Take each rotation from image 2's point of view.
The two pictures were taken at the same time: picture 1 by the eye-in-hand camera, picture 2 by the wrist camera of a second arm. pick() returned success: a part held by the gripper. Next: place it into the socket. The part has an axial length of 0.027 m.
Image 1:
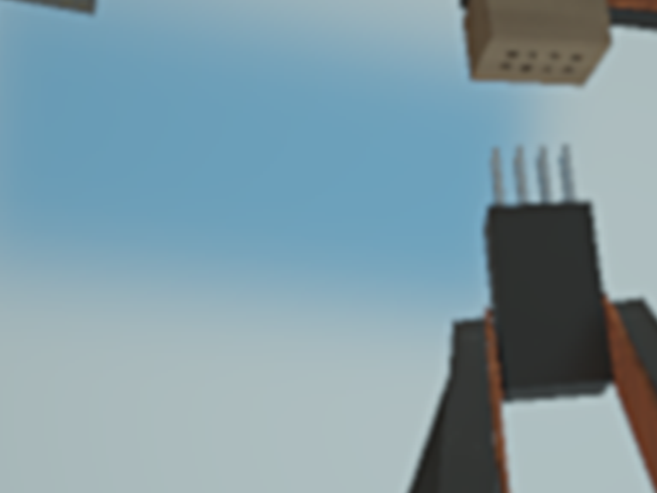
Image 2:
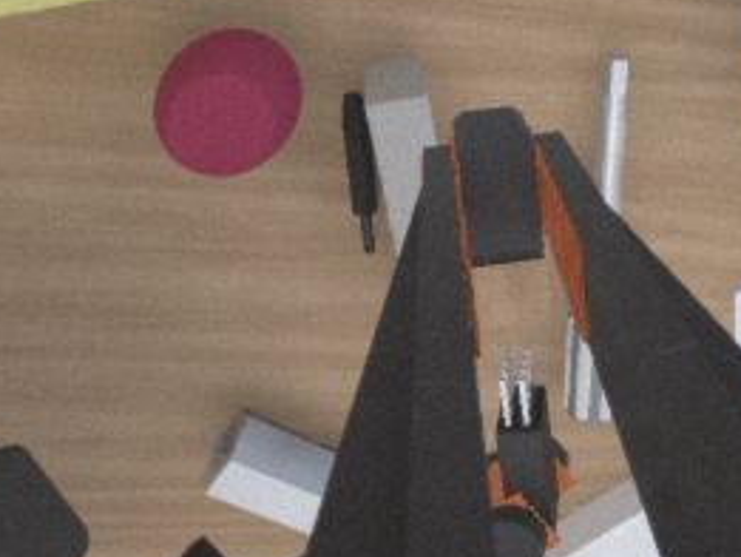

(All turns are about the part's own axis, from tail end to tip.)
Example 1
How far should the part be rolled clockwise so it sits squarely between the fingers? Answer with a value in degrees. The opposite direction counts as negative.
+7.9
